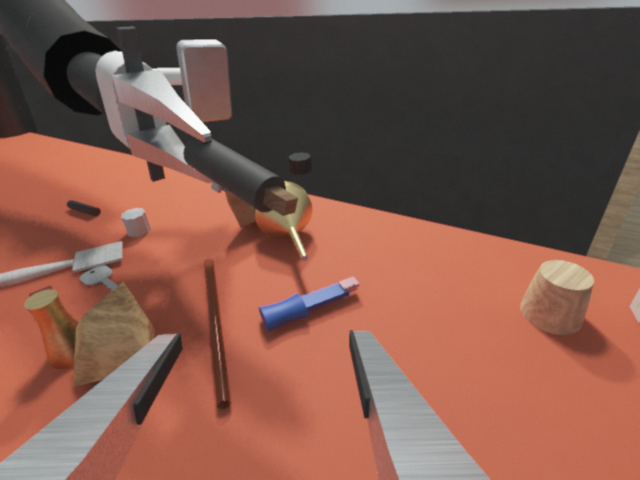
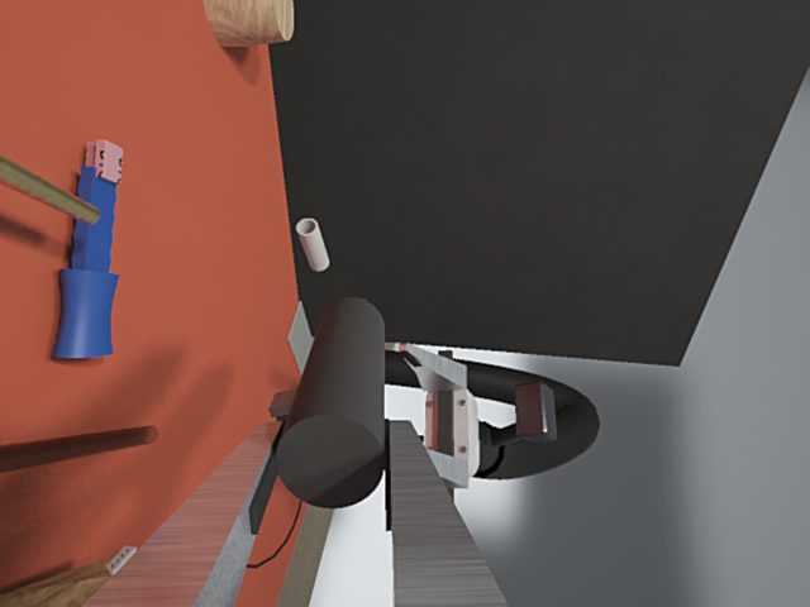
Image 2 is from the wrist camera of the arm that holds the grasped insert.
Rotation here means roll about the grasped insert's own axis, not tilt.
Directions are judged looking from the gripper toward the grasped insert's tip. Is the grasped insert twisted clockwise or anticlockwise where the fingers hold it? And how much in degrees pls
Anticlockwise, 12 deg
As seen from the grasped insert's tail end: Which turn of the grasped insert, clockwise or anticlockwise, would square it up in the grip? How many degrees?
Clockwise, 12 deg
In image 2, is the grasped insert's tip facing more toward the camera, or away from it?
Away
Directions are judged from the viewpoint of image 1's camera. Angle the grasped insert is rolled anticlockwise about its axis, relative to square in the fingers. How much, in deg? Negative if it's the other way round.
-12
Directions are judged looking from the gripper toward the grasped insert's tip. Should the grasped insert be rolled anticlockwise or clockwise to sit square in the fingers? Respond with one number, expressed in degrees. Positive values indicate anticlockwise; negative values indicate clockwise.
-12
